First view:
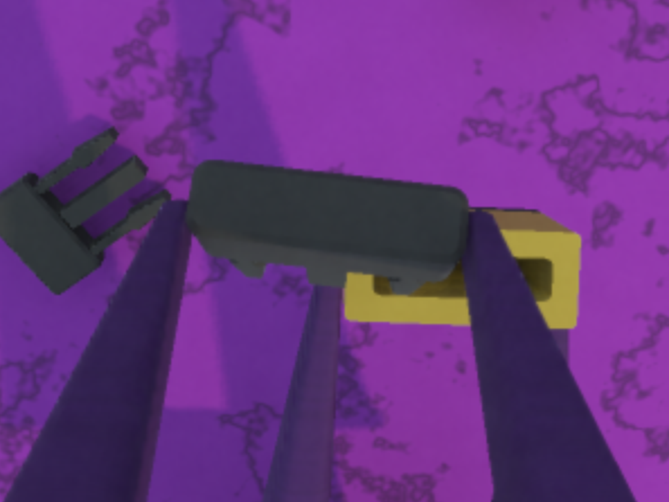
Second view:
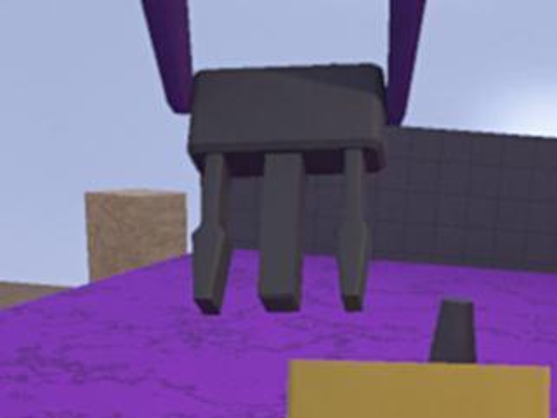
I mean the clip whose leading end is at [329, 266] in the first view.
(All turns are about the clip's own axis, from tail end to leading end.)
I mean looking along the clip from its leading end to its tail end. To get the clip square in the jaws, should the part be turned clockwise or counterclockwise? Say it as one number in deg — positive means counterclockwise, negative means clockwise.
-4.9
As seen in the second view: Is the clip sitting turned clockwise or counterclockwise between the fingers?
Counterclockwise
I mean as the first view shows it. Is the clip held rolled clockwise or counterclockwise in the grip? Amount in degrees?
4.9° clockwise
